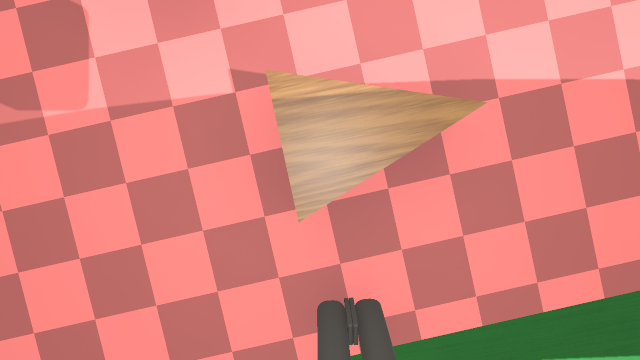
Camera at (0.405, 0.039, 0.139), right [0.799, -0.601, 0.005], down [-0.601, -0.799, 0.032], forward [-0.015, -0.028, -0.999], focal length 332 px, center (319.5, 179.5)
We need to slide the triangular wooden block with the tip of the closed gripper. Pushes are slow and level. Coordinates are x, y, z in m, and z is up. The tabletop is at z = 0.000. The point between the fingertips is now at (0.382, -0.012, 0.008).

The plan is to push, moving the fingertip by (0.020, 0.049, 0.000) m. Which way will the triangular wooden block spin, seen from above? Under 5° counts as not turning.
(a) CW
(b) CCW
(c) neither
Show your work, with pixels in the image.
The push goes from (348, 306) to (315, 177).
In the image, it goes mostly up.
The center of mass is at (346, 136).
The push's line passes left of the center of mass.
Pushing up, left of the center of mass, turns it clockwise.
Answer: a
